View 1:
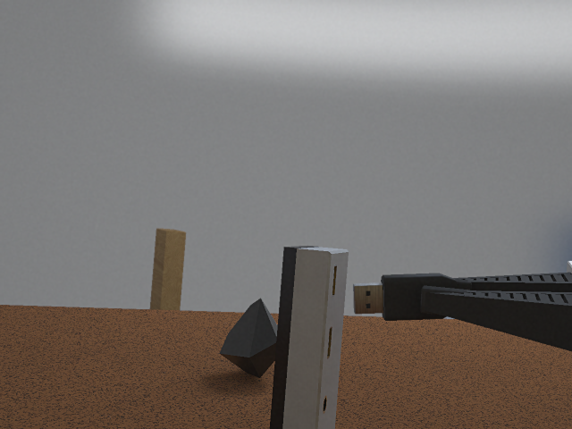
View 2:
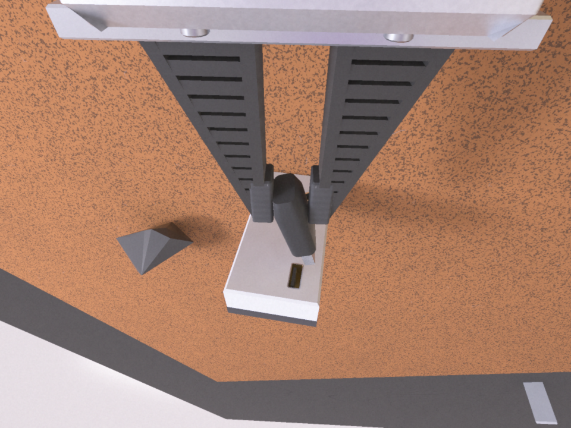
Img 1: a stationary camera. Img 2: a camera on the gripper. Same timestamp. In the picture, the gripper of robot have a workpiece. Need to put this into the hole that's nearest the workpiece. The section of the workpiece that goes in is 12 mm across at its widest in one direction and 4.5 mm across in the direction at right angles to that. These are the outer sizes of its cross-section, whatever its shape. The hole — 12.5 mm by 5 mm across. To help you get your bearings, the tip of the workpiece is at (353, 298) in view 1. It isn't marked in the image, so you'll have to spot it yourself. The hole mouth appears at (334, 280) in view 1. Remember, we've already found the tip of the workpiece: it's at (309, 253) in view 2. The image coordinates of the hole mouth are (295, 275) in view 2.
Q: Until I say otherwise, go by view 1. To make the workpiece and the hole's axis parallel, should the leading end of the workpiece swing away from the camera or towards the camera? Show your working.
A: If it were straight, the workpiece would be seen about 81° from end-on
It's seen about 95° from end-on
Its back end leans 95 - 81 = 14° away from the camera, so its leading end points towards the camera
So: away
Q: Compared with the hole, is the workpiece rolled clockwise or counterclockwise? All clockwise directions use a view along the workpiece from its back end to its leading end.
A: counterclockwise
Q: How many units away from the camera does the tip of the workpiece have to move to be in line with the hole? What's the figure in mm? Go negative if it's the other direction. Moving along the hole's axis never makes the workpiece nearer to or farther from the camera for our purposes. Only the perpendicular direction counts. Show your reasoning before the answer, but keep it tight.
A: View 1: leading end at (353, 298), hole at (334, 280)
View 2: leading end at (309, 253), hole at (295, 275)
Let g be the gap along the axis, d the offset away from view 1's camera, and s the offset downward in view 1
s ≈ 6.7 mm
In view 1 it looks 8.7 mm out along the axis: 0.98 g + 0.19 d = 8.7
In view 2 it looks 5.6 mm across the axis (right is positive): -0.98 d + 0.19 s = 5.6
Solving: g = 9.7 mm, d = -4.4 mm
So: +4.4
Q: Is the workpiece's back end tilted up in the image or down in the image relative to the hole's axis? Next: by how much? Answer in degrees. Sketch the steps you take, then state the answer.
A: Leading end at (353, 298)
20 mm back along its center line: (402, 297)
If it were straight, that would be at (402, 304)
The difference has a component of 6.8 px up in the image
At about 2.45 px/mm, that's 6.8 / 2.45 = 2.8 mm
Its back end leans asin(2.8 / 20) = 8° that way, so its leading end points down in the image
So: up, 8°
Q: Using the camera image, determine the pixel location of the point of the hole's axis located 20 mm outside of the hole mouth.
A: (381, 285)
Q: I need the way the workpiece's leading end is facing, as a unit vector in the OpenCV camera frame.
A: [-1.00, 0.04, 0.01]
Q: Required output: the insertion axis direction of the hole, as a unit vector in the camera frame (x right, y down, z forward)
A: [-0.96, -0.07, 0.27]
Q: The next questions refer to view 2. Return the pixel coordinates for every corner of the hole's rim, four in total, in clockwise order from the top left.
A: (292, 263), (303, 265), (299, 288), (287, 286)
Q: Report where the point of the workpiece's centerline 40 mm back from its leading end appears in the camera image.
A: (285, 191)
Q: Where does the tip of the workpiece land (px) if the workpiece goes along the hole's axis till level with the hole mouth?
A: (308, 265)
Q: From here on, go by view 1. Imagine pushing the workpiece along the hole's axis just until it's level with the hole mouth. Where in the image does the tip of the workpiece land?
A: (330, 296)
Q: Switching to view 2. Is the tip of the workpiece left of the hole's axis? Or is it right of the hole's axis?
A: right
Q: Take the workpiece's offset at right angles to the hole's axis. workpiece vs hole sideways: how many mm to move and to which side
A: 5.4 mm, left
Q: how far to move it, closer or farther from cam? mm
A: closer, 5.9 mm
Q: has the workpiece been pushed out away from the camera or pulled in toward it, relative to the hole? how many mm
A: pushed out away from the camera, 5.9 mm
